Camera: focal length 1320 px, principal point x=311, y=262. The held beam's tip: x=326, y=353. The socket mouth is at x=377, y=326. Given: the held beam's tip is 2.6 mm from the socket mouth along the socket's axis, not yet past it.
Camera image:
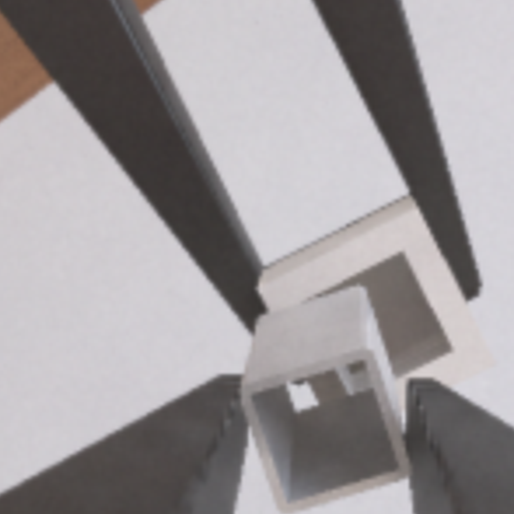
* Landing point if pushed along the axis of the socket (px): x=326, y=350
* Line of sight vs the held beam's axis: 13°
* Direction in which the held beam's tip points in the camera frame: [0.01, -0.16, 0.99]

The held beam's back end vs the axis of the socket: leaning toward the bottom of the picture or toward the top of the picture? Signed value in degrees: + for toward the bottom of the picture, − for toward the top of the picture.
+1
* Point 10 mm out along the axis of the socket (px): x=379, y=338
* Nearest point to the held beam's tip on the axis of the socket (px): x=378, y=329
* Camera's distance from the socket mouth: 23.5 cm
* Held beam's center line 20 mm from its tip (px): x=326, y=382
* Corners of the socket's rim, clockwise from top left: x=300, y=302, x=403, y=250, x=454, y=350, x=352, y=401

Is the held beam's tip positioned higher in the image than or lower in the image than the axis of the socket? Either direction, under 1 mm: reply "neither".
Lower

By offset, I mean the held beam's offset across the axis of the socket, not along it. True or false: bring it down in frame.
False

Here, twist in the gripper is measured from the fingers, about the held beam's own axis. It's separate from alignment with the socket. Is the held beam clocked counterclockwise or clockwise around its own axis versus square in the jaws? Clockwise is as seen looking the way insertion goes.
Counterclockwise

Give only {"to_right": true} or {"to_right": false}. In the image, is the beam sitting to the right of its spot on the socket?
{"to_right": false}

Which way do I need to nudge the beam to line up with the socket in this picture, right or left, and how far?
Right, 9.0 mm
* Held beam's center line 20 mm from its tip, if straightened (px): x=325, y=380

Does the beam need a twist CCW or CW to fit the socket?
It needs a 10° twist CCW.

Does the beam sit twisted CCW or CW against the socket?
It sits twisted 10° CW.
